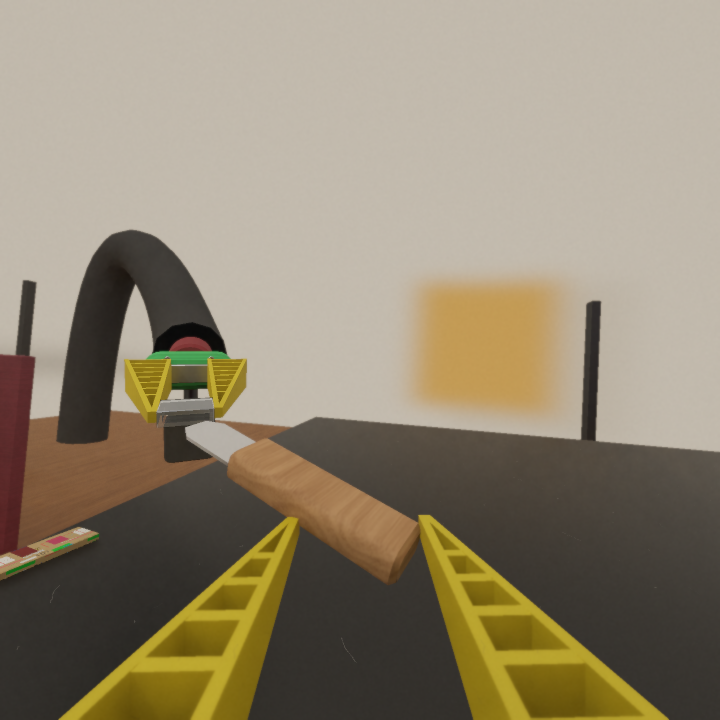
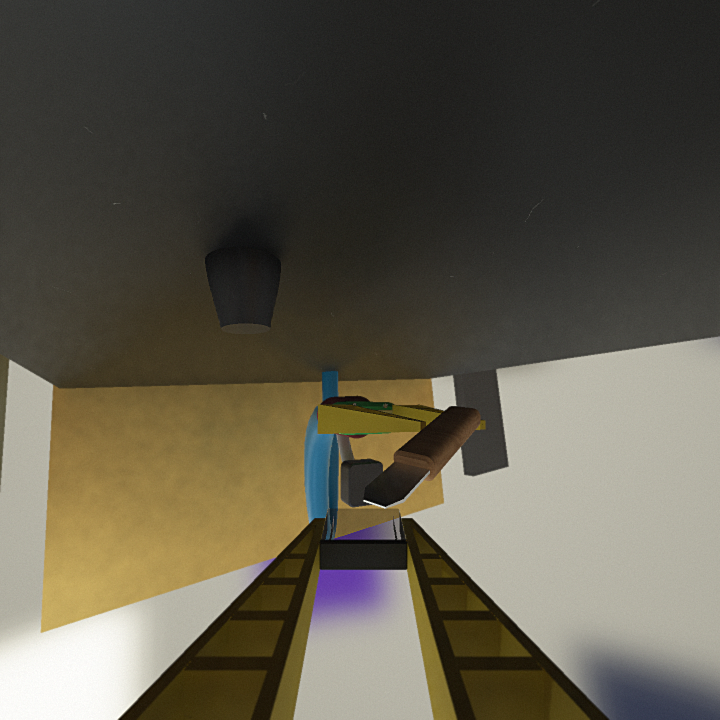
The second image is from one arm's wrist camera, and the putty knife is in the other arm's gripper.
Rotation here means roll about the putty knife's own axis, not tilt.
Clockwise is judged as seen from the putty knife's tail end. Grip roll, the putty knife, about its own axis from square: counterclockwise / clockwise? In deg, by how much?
23 degrees clockwise
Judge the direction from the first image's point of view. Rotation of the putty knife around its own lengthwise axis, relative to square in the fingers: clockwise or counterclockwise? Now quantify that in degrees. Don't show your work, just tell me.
23 degrees clockwise
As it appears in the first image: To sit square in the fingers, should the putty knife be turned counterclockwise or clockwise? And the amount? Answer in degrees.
23 degrees counterclockwise
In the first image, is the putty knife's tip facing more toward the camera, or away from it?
Away
